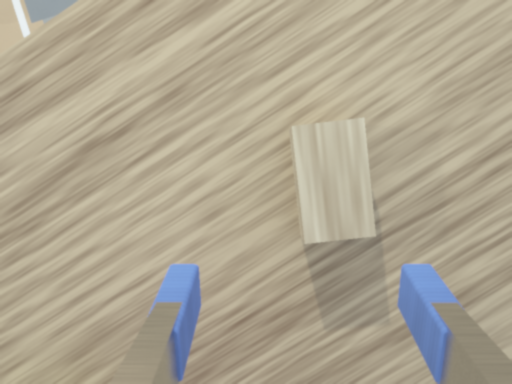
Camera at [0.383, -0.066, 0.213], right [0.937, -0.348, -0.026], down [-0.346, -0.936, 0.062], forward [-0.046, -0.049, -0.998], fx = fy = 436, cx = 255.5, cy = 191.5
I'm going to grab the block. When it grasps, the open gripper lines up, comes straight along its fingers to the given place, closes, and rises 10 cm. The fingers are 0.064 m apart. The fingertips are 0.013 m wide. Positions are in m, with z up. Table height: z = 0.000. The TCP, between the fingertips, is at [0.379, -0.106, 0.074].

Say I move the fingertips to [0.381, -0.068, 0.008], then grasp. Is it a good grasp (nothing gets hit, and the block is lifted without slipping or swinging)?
No.
